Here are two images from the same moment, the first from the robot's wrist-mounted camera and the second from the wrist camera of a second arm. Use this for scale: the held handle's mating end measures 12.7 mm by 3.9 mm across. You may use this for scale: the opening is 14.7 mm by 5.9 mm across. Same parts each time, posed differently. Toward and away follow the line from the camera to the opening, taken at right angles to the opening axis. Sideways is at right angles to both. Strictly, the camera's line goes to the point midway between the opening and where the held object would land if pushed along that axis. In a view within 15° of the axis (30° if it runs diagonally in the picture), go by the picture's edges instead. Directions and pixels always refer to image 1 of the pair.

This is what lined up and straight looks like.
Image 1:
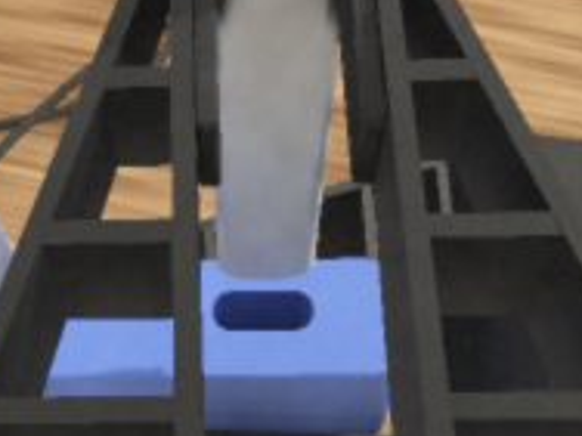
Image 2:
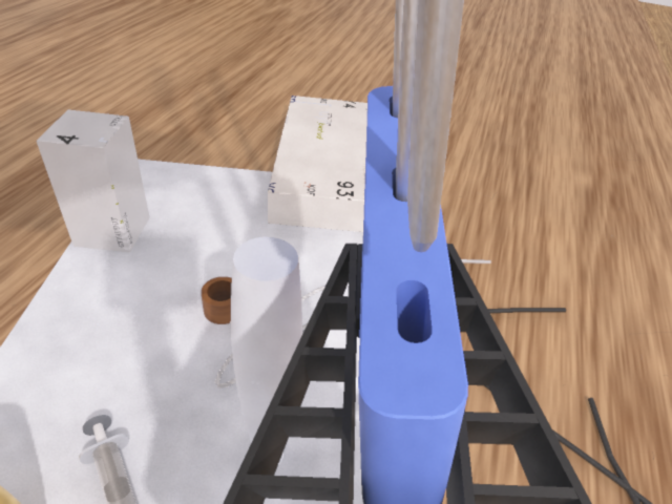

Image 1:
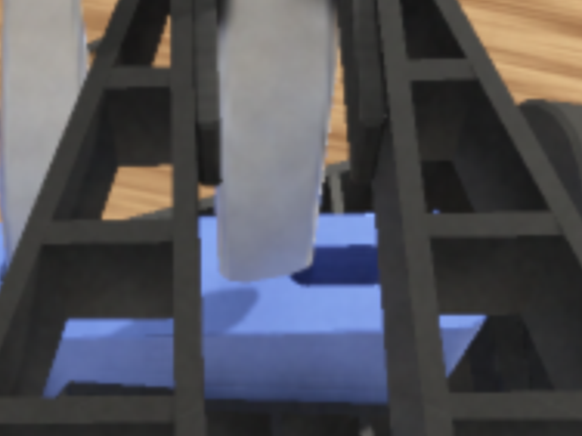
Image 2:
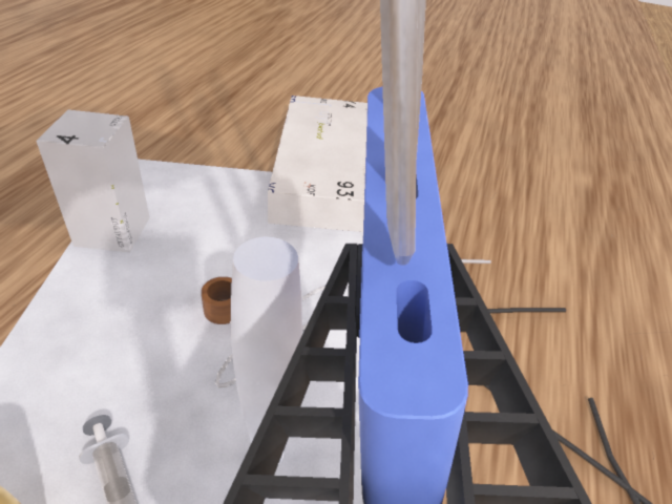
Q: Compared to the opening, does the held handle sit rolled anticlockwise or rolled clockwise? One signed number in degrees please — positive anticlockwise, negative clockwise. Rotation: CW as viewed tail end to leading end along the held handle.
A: 6.6
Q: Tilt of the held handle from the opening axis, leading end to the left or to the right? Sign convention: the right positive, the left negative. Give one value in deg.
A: 3.8
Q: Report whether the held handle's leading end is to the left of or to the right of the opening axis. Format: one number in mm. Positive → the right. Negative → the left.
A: -9.1
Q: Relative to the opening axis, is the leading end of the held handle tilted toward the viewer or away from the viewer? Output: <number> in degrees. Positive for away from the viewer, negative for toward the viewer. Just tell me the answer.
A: 4.4
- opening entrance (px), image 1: (338, 265)
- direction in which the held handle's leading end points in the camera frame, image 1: [0.07, 0.52, 0.85]

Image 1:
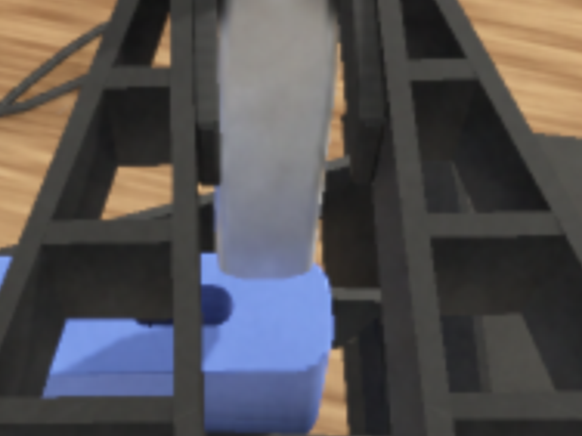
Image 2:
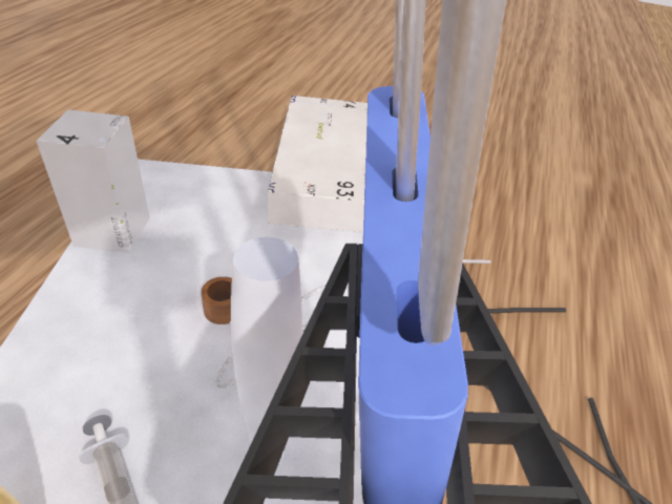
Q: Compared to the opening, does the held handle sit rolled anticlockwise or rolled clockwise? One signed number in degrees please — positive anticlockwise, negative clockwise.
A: 0.0
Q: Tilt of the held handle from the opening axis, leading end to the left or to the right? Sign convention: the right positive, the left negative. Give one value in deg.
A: 0.0
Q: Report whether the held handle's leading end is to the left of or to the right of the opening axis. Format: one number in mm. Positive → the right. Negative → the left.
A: 11.6
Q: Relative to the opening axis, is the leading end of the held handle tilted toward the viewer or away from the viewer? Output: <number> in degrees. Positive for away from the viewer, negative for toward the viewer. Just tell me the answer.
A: 0.0
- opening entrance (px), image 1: (180, 305)
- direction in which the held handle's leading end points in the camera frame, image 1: [0.07, 0.52, 0.85]

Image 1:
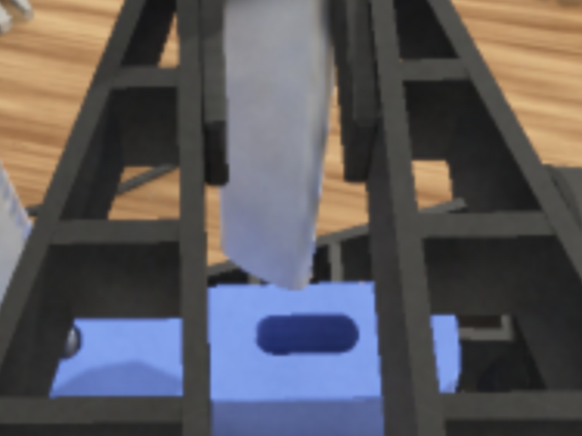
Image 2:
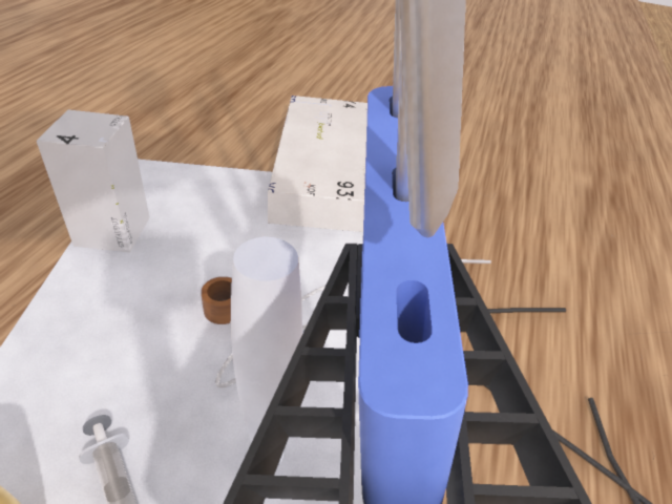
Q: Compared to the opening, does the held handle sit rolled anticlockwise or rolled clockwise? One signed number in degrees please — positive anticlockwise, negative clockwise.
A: -29.1
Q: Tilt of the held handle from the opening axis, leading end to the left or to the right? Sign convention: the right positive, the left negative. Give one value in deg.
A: -2.4
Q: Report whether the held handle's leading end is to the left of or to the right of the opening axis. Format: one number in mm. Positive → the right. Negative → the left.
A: -5.3
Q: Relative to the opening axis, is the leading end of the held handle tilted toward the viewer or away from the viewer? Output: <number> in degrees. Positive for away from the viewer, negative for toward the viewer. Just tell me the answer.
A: 4.9
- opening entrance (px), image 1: (306, 334)
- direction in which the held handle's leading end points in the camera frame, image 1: [0.07, 0.52, 0.85]

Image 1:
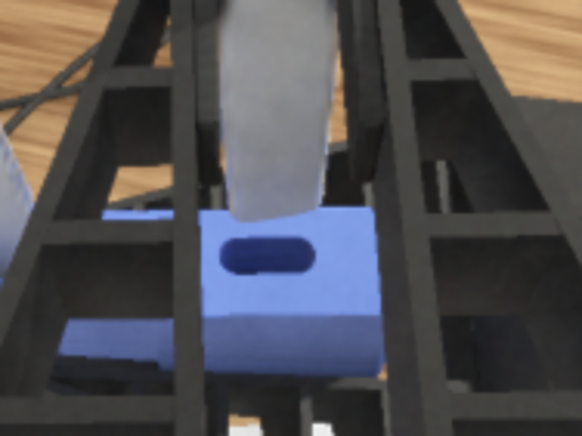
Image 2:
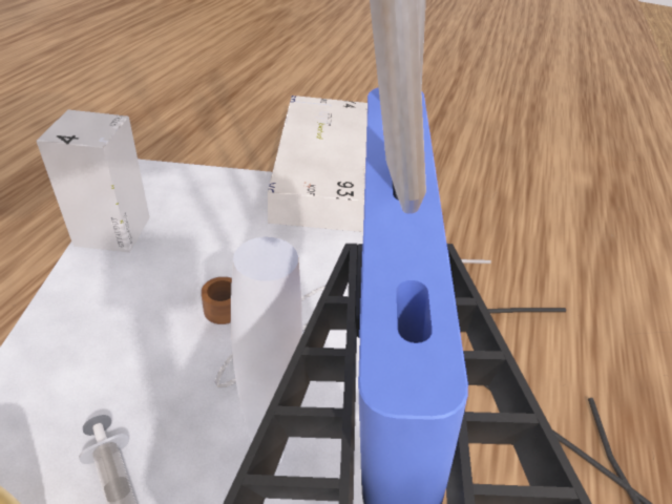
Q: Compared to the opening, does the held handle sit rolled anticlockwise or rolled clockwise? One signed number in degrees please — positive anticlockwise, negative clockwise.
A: 8.5
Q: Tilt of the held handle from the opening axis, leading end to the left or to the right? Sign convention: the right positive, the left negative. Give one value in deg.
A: 0.8
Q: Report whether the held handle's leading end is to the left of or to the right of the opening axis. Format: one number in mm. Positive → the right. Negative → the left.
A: 0.9
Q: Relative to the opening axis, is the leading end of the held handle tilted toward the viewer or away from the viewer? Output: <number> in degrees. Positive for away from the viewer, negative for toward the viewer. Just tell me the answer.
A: 6.3
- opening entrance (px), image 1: (267, 255)
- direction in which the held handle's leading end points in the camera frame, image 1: [0.10, 0.43, 0.90]
